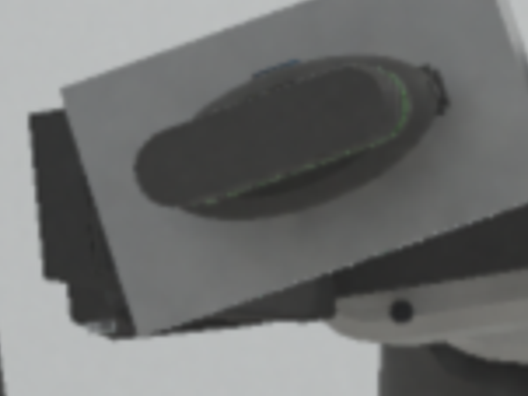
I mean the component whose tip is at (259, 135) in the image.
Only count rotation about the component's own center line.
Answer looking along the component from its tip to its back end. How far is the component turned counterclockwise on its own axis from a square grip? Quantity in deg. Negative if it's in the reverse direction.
10

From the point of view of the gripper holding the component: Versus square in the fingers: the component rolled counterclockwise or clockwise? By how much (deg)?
Clockwise, 10°
